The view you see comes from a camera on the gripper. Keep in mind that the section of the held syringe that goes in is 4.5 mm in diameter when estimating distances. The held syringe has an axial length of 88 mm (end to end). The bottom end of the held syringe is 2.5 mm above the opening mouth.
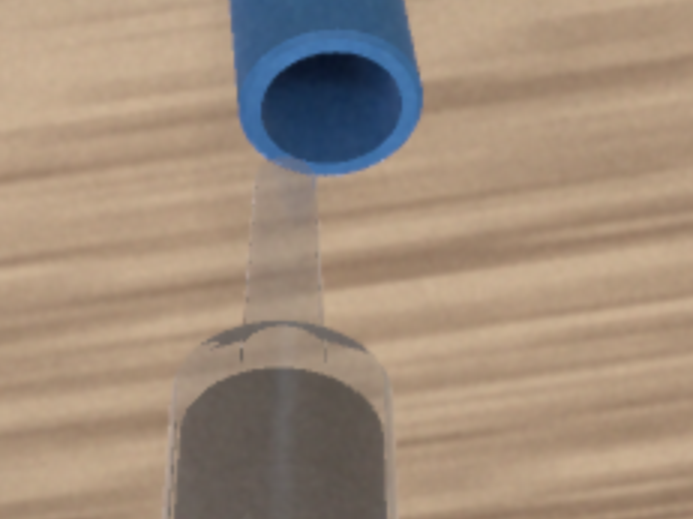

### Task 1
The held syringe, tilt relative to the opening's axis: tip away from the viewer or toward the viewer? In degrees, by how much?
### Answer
1° toward
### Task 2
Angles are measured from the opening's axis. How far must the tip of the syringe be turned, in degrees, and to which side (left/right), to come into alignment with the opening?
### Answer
5 degrees, left
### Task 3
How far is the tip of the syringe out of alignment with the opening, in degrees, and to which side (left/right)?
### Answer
5 degrees, right
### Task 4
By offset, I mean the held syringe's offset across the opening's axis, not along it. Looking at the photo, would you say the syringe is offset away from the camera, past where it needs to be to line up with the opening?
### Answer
Yes
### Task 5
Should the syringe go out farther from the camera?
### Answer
No
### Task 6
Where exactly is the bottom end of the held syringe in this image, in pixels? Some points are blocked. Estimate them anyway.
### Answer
(285, 180)
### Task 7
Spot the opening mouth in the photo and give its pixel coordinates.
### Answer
(331, 108)
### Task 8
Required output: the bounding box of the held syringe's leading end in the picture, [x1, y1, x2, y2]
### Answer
[254, 157, 316, 203]
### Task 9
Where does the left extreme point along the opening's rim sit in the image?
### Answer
(261, 117)
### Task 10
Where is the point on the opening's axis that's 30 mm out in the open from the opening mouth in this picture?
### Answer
(391, 517)
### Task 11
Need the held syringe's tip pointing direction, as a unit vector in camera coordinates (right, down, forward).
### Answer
[0.03, -0.54, 0.84]
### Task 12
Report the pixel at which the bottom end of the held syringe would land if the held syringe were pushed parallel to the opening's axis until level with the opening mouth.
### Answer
(282, 152)
